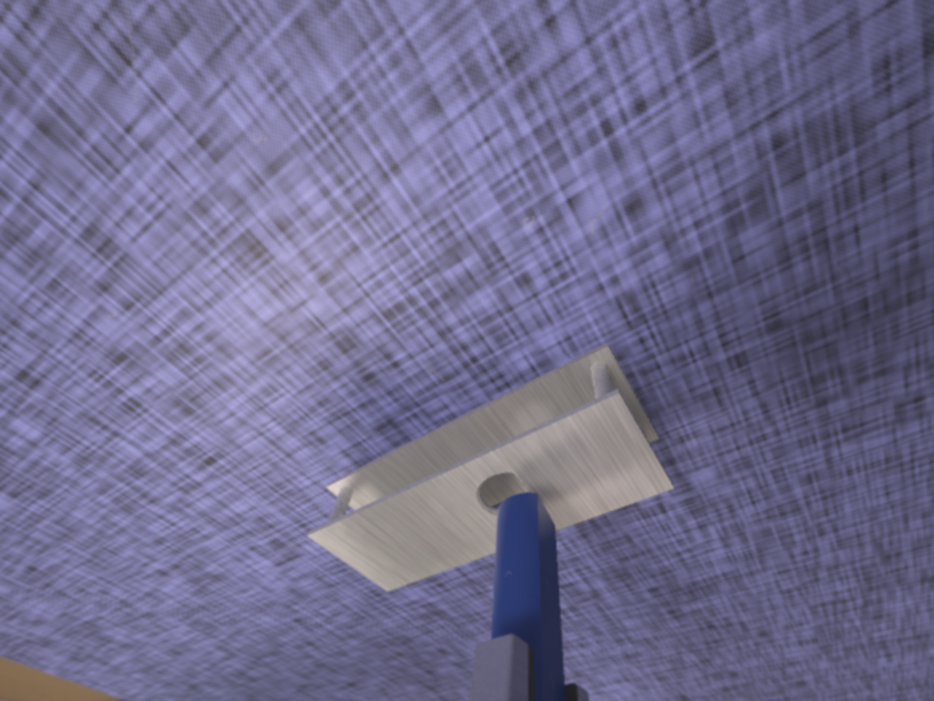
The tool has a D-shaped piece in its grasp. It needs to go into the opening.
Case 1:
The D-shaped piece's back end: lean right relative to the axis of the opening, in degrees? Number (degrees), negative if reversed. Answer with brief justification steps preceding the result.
Tip at x=529, y=514
30 mm back along its center line: x=530, y=605
If it were straight, that would be at x=530, y=605
The difference has a component of 0.0 px left
At about 3.95 px/mm, that's 0.0 / 3.95 = 0.0 mm
Its back end leans asin(0.0 / 30) = 0° that way
Answer: 0
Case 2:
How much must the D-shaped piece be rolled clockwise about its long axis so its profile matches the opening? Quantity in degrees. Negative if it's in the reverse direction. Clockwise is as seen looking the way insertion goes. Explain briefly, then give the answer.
Across its tip, its midline runs from x=505, y=520 to x=553, y=508
Matched to the opening, that would run from x=507, y=522 to x=551, y=505
So it's rolled about 10° clockwise
Answer: -10
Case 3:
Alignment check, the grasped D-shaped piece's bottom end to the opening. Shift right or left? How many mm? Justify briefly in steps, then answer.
Tip at x=529, y=514, opening at x=510, y=496
Gap along the axis ≈ 10.0 mm
Pushed straight in, it lands at x=529, y=489
Its miss has a component of 18.5 px right
Scale that way ≈ 3.18 px/mm
Offset = 18.5 / 3.18 = 5.8 mm
Answer: 5.8 mm left
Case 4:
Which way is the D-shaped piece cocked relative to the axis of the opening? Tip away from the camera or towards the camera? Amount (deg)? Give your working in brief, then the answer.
If it were straight, the D-shaped piece would be seen about 50° from end-on
It's seen about 50° from end-on
Its back end leans 50 - 50 = 0°
Answer: 0°
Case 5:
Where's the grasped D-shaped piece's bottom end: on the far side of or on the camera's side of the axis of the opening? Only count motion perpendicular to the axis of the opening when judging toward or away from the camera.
camera's side
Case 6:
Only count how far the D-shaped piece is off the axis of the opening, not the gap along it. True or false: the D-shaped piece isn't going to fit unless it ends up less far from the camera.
False
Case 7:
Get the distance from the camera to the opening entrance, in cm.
15.6 cm
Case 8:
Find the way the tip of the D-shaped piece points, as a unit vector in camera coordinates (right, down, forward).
[0.03, -0.70, 0.72]
